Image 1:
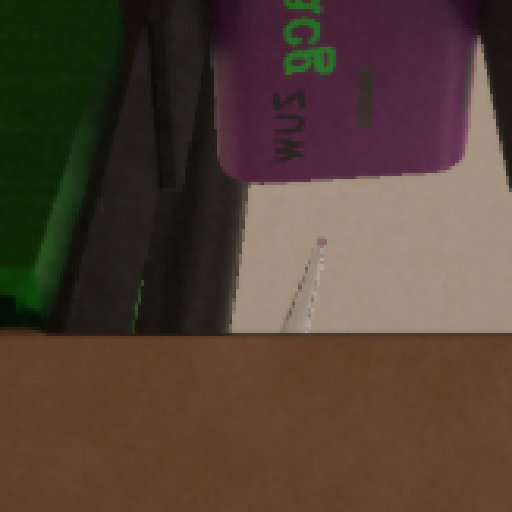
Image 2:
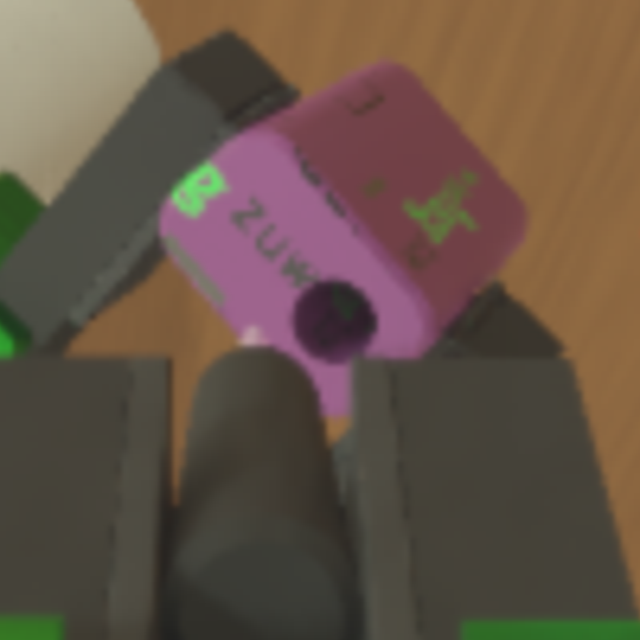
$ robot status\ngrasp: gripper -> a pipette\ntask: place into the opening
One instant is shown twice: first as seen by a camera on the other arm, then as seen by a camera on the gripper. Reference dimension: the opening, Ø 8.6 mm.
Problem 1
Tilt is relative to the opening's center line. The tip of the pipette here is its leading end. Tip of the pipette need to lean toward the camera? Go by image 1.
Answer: No
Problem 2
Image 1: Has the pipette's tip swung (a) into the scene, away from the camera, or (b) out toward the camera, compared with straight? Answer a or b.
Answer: b
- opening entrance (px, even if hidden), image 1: (287, 130)
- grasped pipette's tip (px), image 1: (321, 241)
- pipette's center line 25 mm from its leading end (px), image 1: (299, 317)
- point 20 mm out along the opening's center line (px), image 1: (288, 244)
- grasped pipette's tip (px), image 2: (254, 332)
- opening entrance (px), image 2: (333, 321)
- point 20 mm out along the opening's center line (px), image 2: (283, 367)
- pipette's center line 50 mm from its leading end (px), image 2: (256, 402)
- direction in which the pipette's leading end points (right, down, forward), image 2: [0.00, -0.16, 0.99]
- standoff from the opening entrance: 20 mm
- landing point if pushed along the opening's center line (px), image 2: (307, 288)
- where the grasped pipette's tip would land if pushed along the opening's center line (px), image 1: (323, 127)
